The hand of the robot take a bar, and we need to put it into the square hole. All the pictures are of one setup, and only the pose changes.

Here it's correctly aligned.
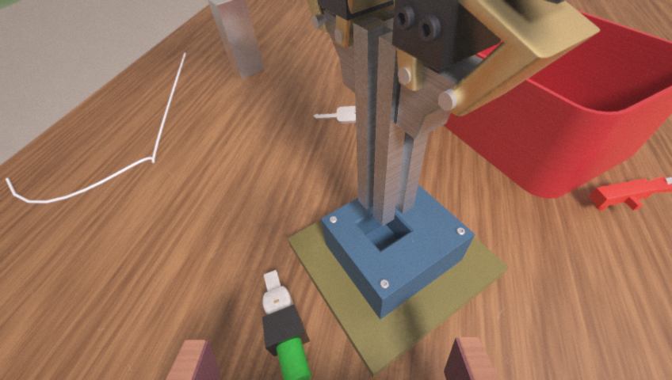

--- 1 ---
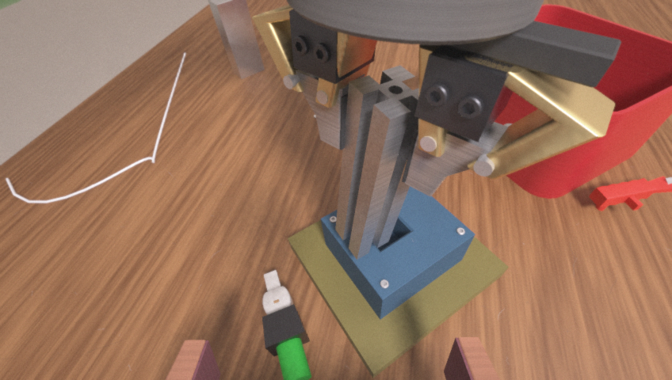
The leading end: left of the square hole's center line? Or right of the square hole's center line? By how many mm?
Left, 11.5 mm

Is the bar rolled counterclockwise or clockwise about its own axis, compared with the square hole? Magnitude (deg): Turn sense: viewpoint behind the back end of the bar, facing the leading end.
Clockwise, 1°

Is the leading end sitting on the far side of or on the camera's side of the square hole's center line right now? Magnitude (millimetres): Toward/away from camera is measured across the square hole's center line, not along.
Camera's side, 12.3 mm

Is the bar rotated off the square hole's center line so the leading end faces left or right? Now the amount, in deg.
Left, 7°

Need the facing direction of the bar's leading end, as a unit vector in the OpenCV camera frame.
[-0.05, 0.61, 0.79]

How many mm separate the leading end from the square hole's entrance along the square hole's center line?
8.9 mm

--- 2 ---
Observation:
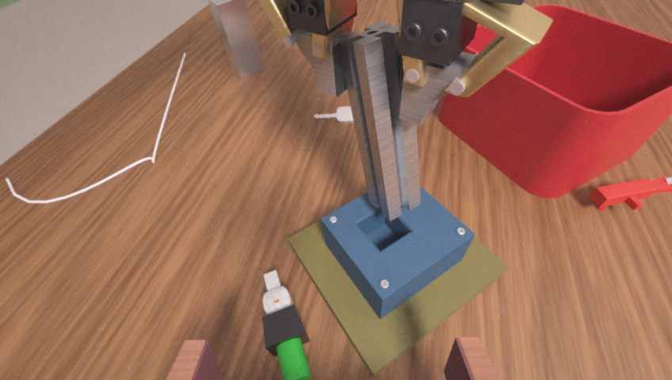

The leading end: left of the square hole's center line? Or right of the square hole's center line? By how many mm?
Right, 4.7 mm

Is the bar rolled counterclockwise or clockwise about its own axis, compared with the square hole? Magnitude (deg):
Clockwise, 4°

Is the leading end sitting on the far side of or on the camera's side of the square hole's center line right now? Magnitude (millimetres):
Far side, 8.6 mm

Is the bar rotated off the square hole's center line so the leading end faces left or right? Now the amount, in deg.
Right, 10°

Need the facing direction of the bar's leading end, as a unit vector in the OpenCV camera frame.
[0.21, 0.75, 0.63]

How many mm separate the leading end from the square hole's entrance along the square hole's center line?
11.6 mm

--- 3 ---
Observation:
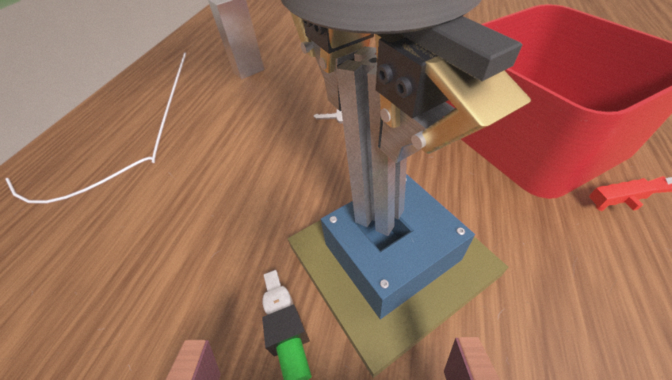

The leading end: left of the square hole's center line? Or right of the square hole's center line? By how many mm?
Left, 2.4 mm

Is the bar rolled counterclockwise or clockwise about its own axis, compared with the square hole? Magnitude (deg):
Counterclockwise, 25°

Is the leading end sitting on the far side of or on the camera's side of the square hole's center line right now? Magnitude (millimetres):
Far side, 2.7 mm

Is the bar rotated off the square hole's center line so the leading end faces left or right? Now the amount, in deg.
Right, 4°

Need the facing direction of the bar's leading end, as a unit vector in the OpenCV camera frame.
[0.12, 0.70, 0.71]

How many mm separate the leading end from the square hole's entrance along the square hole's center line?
5.5 mm

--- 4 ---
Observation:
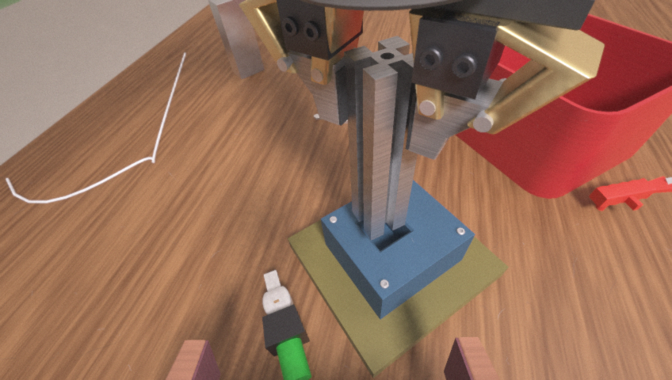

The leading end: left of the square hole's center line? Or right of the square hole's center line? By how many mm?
Left, 3.2 mm

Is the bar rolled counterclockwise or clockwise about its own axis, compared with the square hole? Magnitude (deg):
Clockwise, 8°

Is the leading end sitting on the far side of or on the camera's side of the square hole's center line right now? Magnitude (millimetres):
Camera's side, 3.9 mm

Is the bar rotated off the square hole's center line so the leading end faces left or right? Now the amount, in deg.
0°

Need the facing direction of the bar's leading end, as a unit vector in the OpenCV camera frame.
[0.07, 0.64, 0.76]

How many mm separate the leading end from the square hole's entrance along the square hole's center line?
13.1 mm

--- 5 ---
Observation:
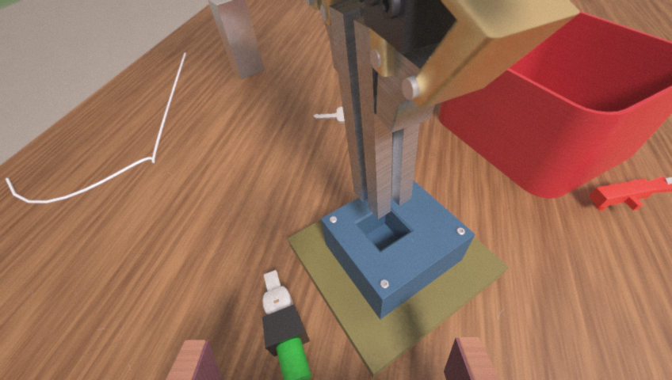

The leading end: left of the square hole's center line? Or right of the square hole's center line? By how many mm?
Left, 1.9 mm

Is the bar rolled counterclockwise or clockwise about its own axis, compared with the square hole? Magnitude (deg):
Clockwise, 1°

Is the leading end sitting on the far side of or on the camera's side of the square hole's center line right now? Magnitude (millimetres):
Camera's side, 0.4 mm

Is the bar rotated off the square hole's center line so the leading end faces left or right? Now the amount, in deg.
Right, 3°

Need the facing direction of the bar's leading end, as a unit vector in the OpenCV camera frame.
[0.13, 0.60, 0.79]

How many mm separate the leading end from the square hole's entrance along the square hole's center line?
28.2 mm

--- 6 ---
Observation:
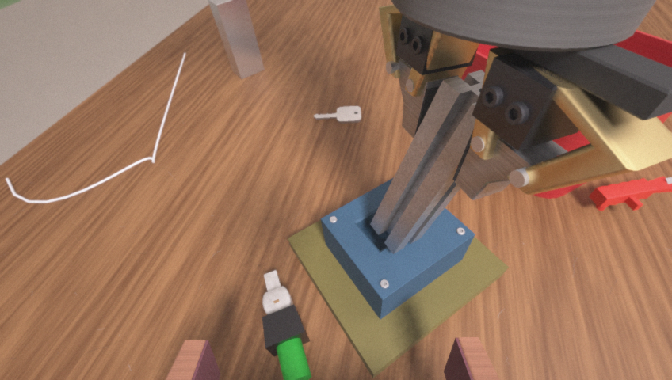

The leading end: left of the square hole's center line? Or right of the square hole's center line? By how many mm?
Right, 6.7 mm

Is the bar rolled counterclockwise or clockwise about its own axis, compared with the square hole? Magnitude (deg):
0°

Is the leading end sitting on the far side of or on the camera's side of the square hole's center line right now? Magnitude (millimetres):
Camera's side, 5.3 mm

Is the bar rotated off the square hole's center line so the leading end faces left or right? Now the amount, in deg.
Left, 14°

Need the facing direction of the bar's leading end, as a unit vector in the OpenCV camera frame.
[-0.18, 0.61, 0.77]

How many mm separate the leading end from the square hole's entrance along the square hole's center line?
4.7 mm

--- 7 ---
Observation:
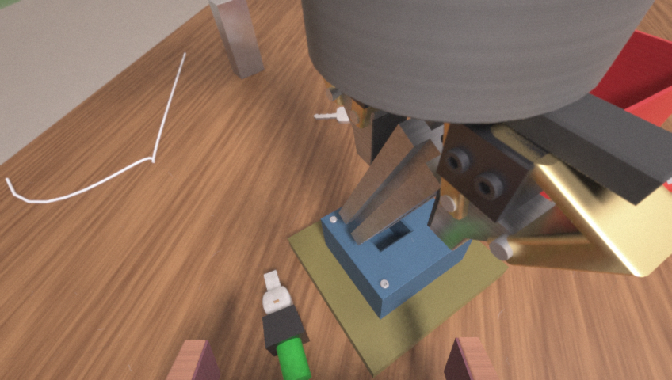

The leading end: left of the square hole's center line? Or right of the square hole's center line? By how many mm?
Left, 10.7 mm

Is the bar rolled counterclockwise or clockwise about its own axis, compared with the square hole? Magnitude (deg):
Clockwise, 1°

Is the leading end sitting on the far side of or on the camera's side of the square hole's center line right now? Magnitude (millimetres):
Camera's side, 4.4 mm

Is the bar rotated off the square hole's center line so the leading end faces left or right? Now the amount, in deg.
Left, 16°

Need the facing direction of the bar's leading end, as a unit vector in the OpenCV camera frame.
[-0.17, 0.34, 0.93]

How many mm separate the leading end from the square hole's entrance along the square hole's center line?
11.4 mm
